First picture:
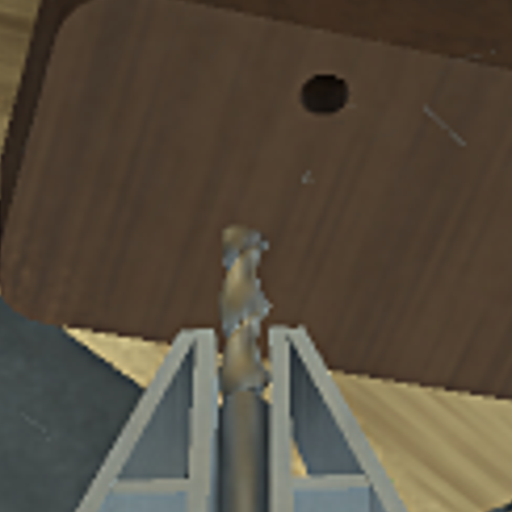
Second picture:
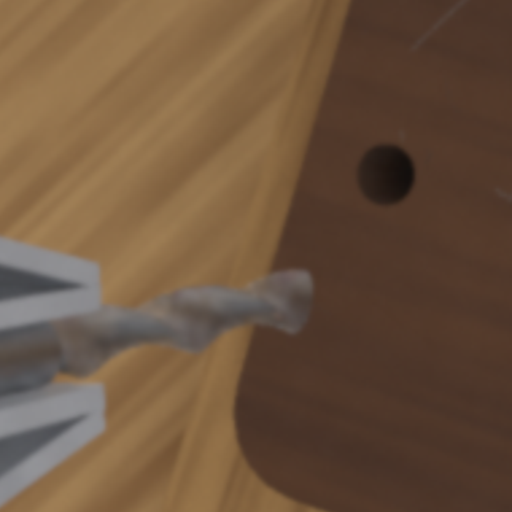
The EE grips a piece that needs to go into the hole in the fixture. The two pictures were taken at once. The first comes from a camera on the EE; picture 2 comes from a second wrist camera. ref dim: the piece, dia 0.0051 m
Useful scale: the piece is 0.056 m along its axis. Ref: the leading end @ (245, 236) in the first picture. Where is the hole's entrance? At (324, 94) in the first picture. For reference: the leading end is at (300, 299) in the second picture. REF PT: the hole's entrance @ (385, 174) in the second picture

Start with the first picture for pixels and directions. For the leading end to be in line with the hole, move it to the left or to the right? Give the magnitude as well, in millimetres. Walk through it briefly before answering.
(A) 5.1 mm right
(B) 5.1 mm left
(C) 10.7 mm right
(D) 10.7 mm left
Leading end at (245, 236), hole at (324, 94)
Gap along the axis ≈ 21.9 mm
Pushed straight in, it lands at (231, 114)
Its miss has a component of 94.6 px to the left
Scale that way ≈ 8.88 px/mm
Offset = 94.6 / 8.88 = 10.7 mm
Answer: C
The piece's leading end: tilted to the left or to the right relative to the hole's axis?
right
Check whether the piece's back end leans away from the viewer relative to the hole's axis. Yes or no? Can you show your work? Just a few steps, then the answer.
Leading end at (245, 236)
30 mm back along its center line: (244, 403)
If it were straight, that would be at (268, 436)
The difference has a component of 33.8 px toward the viewer
At about 7.52 px/mm, that's 33.8 / 7.52 = 4.5 mm
Its back end leans asin(4.5 / 30) = 9° that way, so its leading end points away from the viewer
Answer: no
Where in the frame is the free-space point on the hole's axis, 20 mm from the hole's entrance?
(343, 204)
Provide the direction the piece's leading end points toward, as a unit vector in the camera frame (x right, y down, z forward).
[-0.01, -0.59, 0.81]
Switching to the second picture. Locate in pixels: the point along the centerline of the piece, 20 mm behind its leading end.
(141, 330)
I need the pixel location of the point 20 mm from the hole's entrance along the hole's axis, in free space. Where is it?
(288, 170)
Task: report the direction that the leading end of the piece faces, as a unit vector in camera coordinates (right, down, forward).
[0.35, -0.01, 0.94]
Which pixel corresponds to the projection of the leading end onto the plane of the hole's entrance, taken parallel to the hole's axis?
(406, 290)
